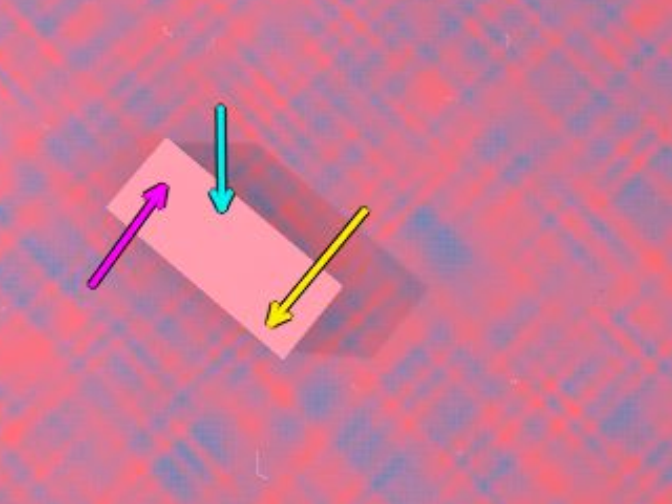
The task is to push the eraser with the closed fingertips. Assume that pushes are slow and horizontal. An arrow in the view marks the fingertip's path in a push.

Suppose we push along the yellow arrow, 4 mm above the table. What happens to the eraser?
It slides, and turns clockwise by about 35° (seen from above).
